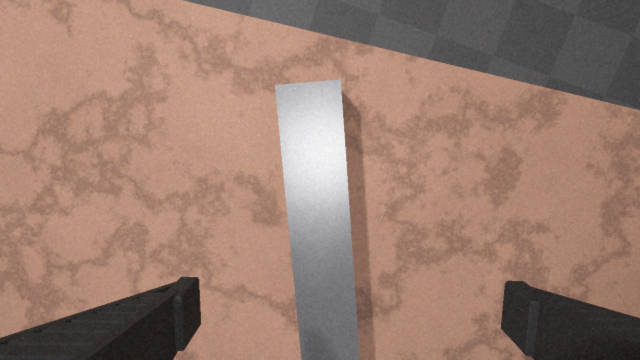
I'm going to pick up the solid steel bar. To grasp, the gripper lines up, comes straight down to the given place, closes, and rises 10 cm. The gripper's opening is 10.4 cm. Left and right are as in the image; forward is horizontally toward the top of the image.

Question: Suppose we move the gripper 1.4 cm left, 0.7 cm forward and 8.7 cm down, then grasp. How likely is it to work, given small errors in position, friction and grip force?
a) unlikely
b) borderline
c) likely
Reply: c
